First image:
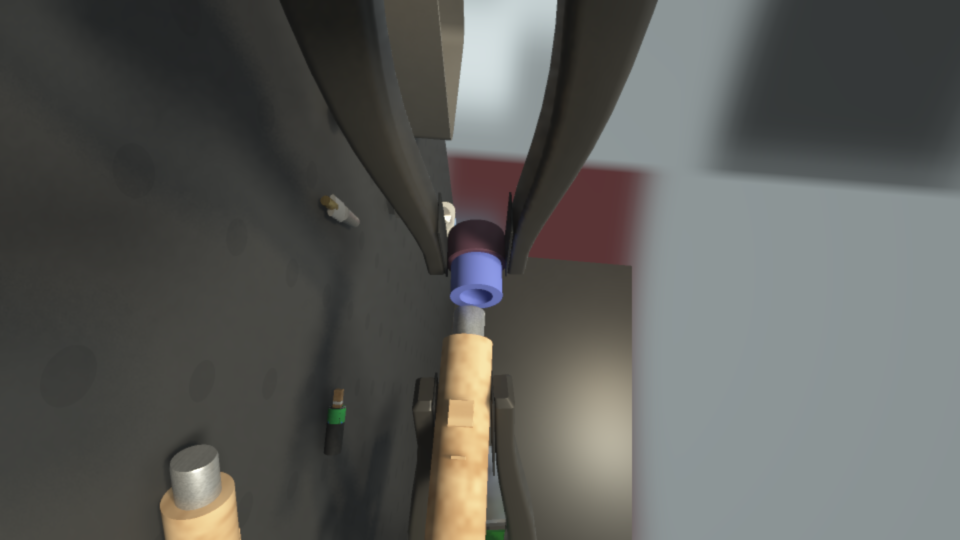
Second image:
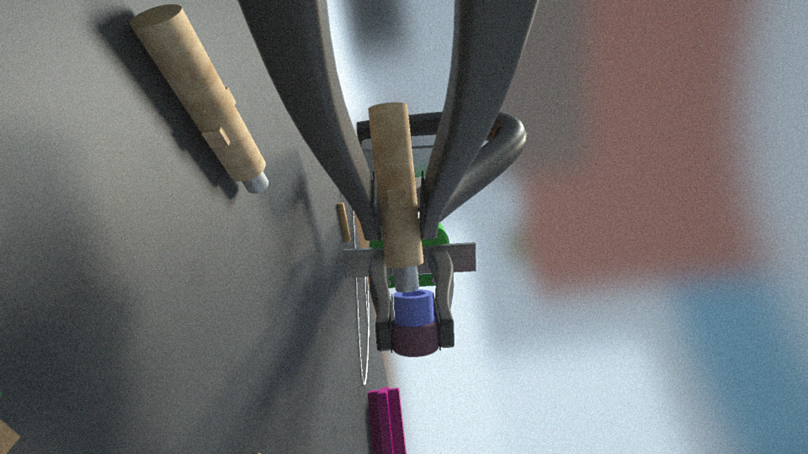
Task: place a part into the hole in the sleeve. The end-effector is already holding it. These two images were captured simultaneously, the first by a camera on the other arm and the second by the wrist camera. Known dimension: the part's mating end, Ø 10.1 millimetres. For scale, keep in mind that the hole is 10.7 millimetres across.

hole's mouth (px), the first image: (476, 296)
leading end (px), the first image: (469, 311)
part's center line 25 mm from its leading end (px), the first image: (464, 387)
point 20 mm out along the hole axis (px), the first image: (476, 356)
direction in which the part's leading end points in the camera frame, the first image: [0.05, -0.87, 0.48]
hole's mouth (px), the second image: (412, 293)
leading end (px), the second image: (407, 289)
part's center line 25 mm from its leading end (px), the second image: (400, 229)
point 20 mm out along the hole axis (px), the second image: (410, 246)
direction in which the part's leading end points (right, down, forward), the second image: [0.11, 0.99, 0.10]
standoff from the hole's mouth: 3 mm
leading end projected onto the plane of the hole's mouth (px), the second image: (407, 296)
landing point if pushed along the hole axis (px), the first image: (469, 303)
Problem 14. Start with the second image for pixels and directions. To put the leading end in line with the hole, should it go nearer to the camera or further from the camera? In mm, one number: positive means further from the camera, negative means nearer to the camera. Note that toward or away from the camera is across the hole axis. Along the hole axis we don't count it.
5
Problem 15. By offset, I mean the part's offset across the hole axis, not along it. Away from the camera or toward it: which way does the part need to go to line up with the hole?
away
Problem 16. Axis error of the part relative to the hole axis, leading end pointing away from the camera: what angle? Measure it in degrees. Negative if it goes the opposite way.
2.5
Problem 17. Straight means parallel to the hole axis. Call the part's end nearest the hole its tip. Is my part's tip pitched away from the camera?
Yes.
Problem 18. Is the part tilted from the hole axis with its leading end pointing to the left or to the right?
right
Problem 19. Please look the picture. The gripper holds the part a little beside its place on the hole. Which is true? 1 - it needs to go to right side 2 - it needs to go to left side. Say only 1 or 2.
1
